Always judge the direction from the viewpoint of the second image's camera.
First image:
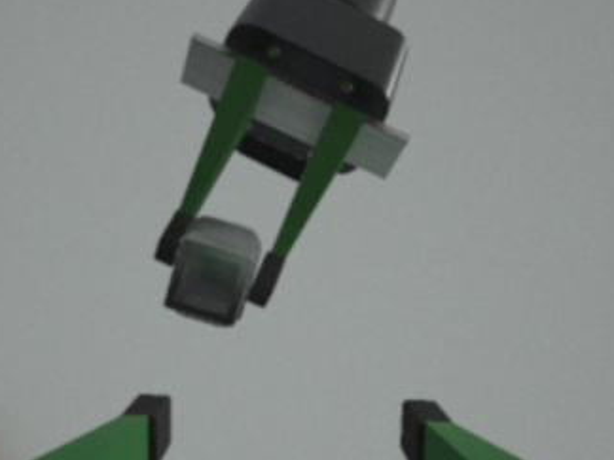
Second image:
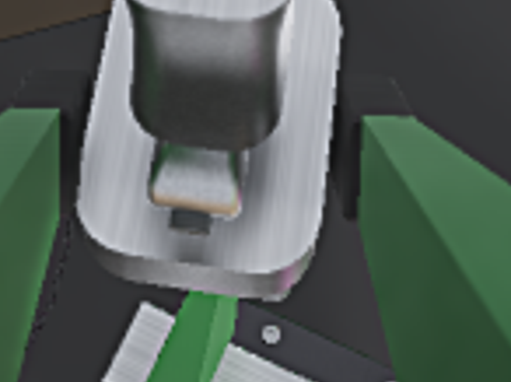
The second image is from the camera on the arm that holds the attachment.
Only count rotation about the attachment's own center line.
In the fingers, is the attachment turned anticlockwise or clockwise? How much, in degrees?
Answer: 8° clockwise

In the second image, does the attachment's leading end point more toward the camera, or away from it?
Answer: Away
